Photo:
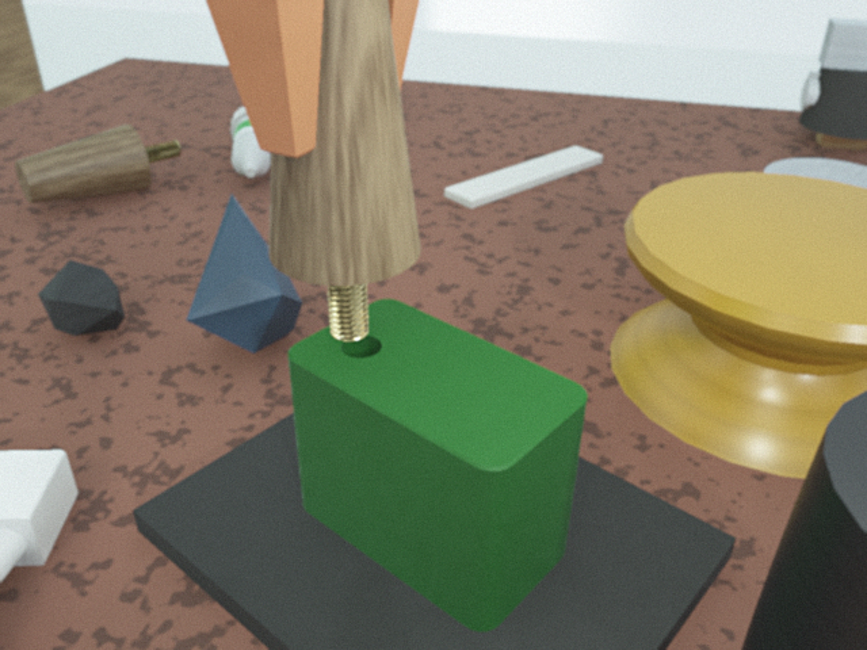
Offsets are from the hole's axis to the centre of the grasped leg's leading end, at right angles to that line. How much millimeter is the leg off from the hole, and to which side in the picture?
2.2 mm to the left
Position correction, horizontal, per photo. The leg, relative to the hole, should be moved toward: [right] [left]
Right
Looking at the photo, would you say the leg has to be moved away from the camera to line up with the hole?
No
